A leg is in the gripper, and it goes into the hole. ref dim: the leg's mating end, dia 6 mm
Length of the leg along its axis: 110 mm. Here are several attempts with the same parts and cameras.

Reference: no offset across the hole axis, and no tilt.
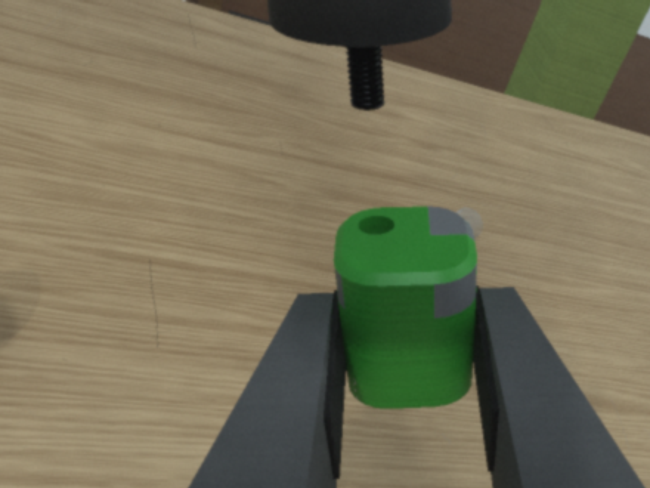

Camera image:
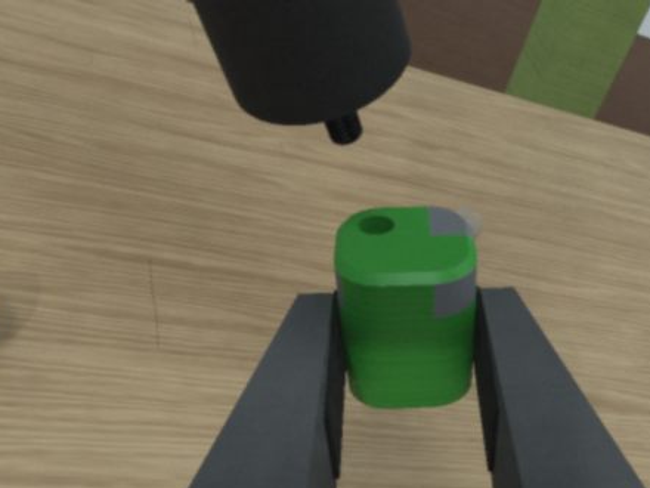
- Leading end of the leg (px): [346, 134]
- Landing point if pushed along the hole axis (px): [356, 234]

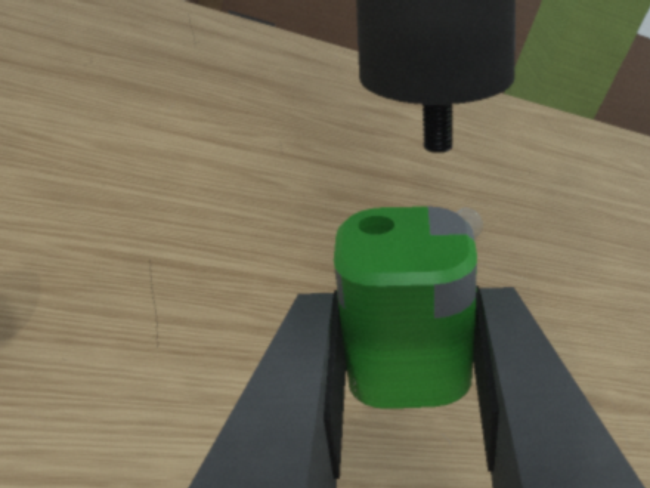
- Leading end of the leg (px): [438, 147]
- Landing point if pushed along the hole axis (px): [438, 194]

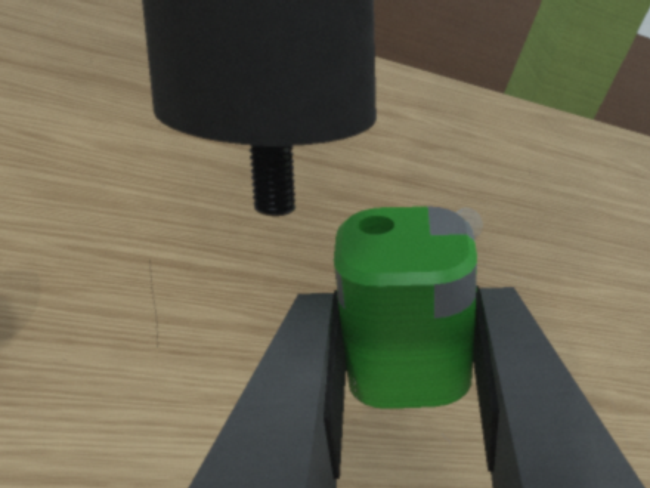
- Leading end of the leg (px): [275, 208]
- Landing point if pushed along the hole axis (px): [293, 314]

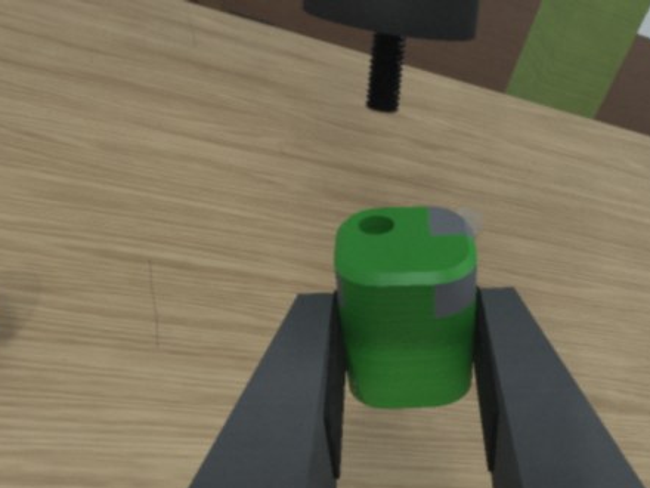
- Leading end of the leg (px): [381, 108]
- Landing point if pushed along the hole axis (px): [388, 218]

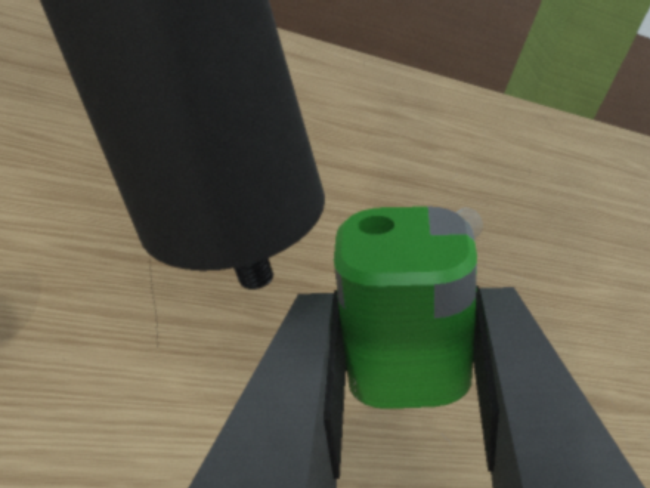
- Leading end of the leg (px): [256, 279]
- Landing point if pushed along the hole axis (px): [258, 287]

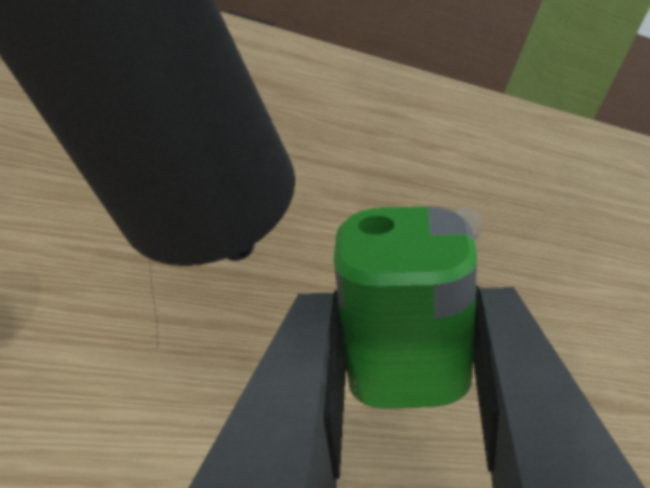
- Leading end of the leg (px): [239, 248]
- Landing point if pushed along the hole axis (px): [241, 260]

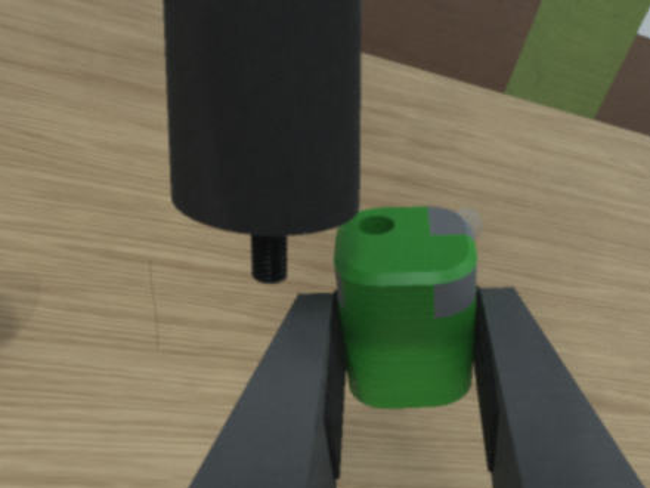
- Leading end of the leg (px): [269, 276]
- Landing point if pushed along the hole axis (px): [271, 288]
